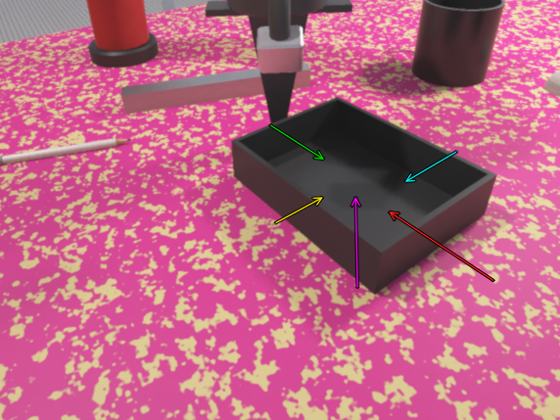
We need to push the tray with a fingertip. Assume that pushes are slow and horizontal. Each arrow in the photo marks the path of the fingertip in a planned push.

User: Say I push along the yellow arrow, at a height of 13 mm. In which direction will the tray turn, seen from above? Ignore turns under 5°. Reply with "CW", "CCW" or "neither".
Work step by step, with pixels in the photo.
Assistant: The push goes from (275, 222) to (321, 197).
In the photo, it goes mostly right.
The center of mass is at (351, 182).
The push's line passes through the center of mass.
Pushing right, through the center of mass, slides it with almost no turn.
Answer: neither
